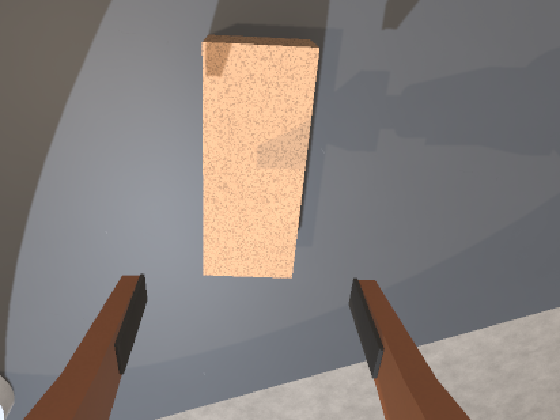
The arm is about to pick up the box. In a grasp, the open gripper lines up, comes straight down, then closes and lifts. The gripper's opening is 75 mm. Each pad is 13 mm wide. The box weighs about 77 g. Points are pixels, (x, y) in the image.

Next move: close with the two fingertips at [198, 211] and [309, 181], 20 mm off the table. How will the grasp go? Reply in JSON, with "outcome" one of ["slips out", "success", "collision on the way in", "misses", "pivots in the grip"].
{"outcome": "success"}
